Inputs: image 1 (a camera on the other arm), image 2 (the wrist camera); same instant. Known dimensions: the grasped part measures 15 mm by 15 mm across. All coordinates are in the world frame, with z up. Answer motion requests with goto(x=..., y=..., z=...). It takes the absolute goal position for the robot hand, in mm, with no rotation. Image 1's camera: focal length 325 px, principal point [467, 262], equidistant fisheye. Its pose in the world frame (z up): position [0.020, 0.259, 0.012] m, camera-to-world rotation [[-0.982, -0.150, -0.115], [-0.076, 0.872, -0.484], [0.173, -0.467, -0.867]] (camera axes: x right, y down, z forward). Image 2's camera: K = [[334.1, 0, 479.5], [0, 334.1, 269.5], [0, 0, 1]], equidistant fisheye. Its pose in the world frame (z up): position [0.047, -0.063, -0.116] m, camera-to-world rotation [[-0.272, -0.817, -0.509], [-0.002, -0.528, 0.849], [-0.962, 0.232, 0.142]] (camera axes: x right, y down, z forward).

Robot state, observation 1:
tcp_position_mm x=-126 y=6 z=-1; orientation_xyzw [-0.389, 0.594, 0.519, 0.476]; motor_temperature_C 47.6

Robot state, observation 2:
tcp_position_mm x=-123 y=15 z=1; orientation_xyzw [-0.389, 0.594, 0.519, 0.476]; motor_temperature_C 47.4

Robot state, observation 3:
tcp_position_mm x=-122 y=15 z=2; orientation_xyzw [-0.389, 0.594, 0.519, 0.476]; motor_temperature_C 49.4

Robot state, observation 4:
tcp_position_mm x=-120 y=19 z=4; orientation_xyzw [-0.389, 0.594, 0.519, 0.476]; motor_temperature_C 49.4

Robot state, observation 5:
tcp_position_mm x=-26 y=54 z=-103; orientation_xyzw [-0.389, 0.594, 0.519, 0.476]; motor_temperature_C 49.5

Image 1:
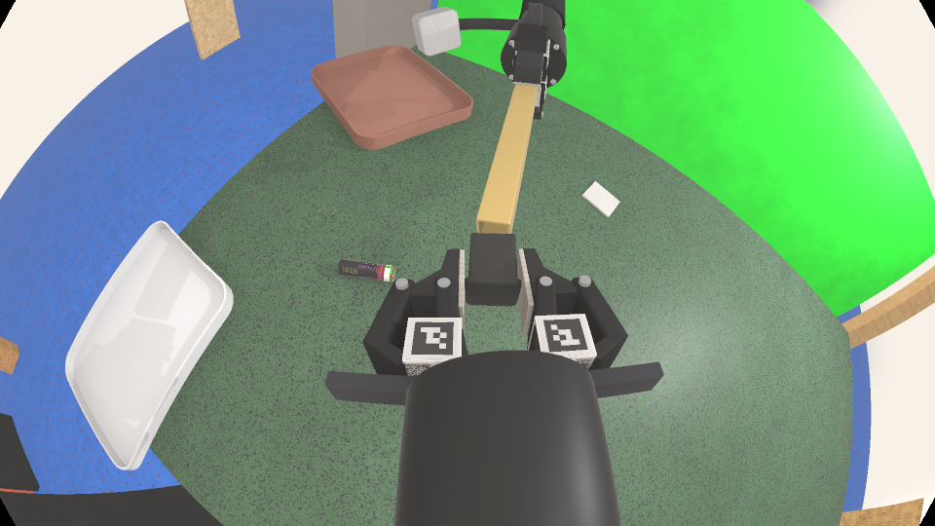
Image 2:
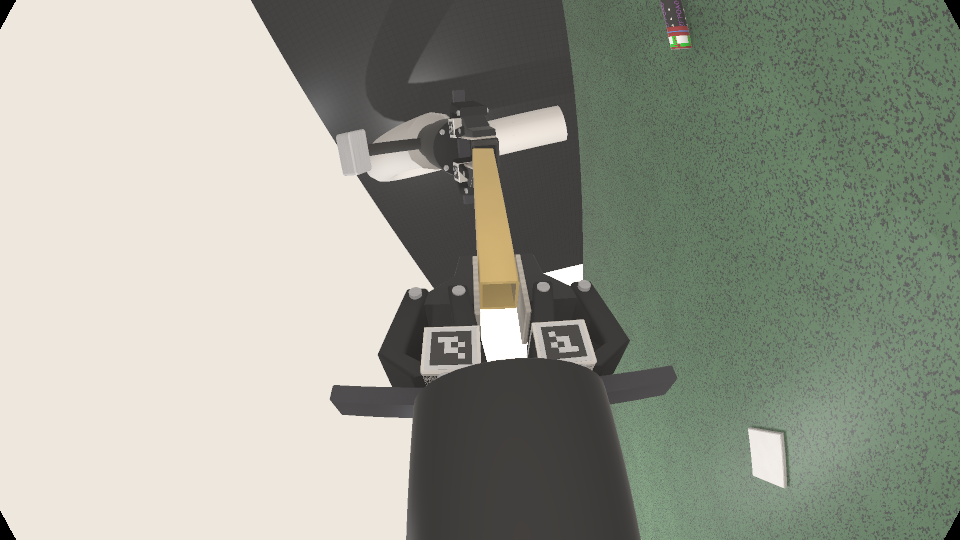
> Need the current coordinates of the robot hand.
x=-26 y=54 z=-103
